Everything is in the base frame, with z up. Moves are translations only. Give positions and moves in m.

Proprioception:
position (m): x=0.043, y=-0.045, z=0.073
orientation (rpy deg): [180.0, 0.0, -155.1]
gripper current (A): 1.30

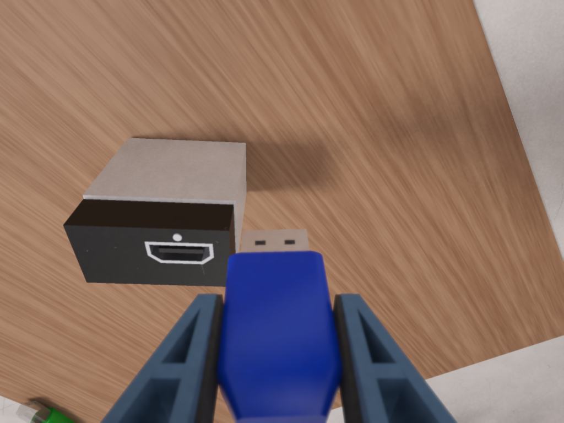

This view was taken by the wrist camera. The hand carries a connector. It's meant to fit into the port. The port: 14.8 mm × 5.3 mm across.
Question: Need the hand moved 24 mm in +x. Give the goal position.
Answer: x=0.067, y=-0.045, z=0.073

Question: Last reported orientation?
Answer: [180.0, 0.0, -155.1]
